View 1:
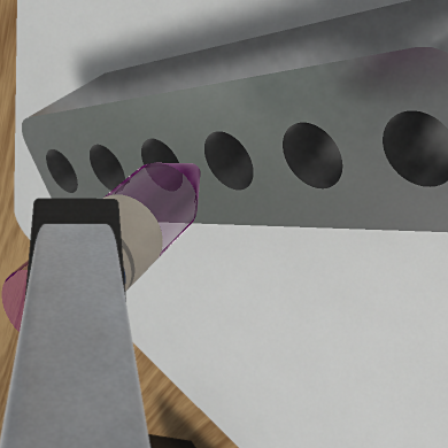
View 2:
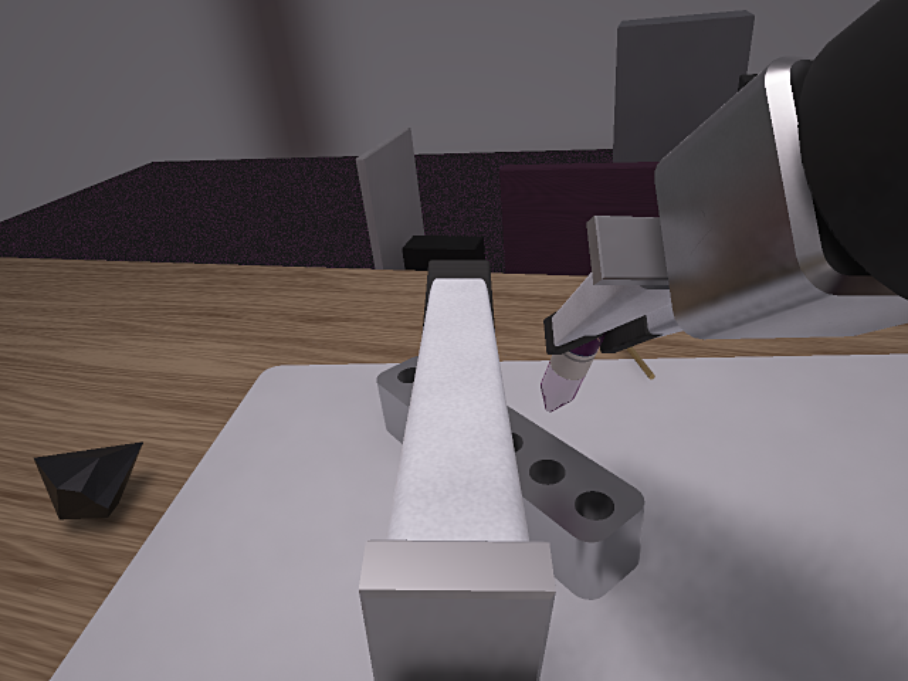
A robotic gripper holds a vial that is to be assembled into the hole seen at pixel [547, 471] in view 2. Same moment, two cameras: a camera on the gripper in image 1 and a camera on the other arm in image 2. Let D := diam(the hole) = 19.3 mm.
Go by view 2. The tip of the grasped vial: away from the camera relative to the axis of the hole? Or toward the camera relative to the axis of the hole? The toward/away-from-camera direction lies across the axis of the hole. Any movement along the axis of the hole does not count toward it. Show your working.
View 2: tip at (549, 408), hole at (547, 471)
View 1: tip at (192, 171), hole at (311, 156)
Let g be the gap along the axis, d the offset away from view 2's camera, and s the offset to the right in view 2
s ≈ 1.9 mm
In view 2 it looks 32.5 mm out along the axis: 0.73 g + 0.69 d = 32.5
In view 1 it looks -14.5 mm across the axis (down is positive): -0.93 d - 0.37 s = -14.5
Solving: g = 30.5 mm, d = 14.8 mm
Answer: away

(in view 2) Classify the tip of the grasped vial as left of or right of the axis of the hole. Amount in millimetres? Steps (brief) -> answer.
Tip at (549, 408), hole at (547, 471)
Gap along the axis ≈ 30.7 mm
Pushed straight in, it lands at (550, 452)
Its miss has a component of 3.5 px right
Scale that way ≈ 1.87 px/mm
Offset = 3.5 / 1.87 = 1.9 mm
Answer: 1.9 mm right

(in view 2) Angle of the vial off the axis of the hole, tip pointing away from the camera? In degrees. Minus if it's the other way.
14

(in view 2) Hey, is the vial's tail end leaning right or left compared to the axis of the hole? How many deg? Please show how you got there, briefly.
Tip at (549, 408)
30 mm back along its center line: (565, 371)
If it were straight, that would be at (548, 360)
The difference has a component of 17.1 px right
At about 2.04 px/mm, that's 17.1 / 2.04 = 8.4 mm
Its tail end leans asin(8.4 / 30) = 16° that way, so its tip points left
Answer: 16° right
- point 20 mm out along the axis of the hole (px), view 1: (261, 192)
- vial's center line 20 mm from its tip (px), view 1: (156, 204)
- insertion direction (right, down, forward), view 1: [0.75, -0.53, 0.39]
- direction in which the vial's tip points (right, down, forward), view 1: [0.53, -0.51, 0.68]
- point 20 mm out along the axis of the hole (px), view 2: (546, 442)
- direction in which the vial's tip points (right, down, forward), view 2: [-0.16, 0.68, 0.71]
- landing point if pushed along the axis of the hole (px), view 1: (271, 118)

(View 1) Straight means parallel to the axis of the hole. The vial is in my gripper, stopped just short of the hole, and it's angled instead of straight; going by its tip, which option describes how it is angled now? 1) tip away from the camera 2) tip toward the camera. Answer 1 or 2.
1

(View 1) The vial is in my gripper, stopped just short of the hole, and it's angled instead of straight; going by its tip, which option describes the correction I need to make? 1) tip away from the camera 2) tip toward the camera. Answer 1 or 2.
2
